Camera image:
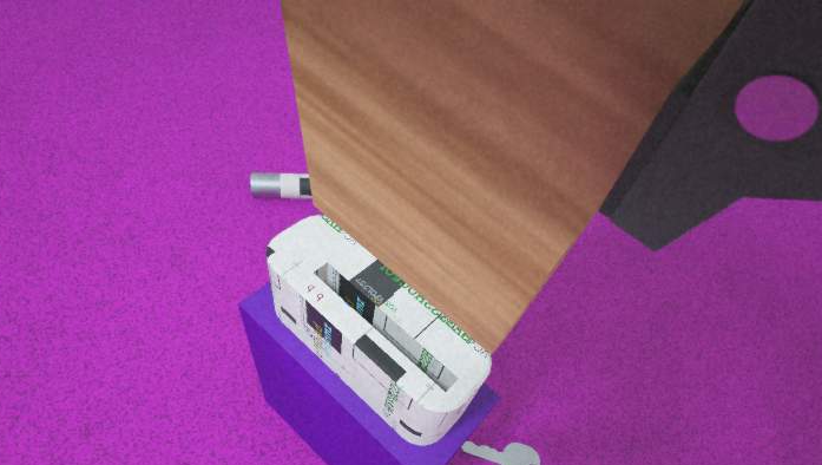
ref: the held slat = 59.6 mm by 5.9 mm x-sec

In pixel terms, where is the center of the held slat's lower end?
(406, 269)
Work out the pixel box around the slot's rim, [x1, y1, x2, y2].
[312, 262, 458, 392]
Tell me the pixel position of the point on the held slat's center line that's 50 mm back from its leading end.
(428, 121)
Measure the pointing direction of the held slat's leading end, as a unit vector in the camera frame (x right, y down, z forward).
[-0.14, 0.45, 0.88]
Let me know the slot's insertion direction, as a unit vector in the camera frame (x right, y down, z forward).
[-0.20, 0.56, 0.81]
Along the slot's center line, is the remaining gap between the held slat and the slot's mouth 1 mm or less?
no
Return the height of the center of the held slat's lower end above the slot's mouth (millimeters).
41.0 mm
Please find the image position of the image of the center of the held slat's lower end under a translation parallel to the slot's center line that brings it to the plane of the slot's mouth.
(389, 343)
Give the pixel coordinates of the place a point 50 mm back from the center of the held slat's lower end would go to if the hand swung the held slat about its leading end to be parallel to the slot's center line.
(445, 96)
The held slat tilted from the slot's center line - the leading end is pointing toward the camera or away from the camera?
away
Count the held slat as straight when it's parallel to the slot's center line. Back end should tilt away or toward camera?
away
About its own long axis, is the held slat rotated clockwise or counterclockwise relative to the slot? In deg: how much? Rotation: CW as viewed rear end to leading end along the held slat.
counterclockwise, 1°
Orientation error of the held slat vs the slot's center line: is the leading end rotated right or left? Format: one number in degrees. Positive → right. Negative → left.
2
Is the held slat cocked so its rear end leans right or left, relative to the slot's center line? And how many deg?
left, 2°
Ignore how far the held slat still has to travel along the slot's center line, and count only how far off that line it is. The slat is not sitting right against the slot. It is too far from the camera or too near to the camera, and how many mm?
Too near to the camera, by 6.8 mm.
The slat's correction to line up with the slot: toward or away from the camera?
Away
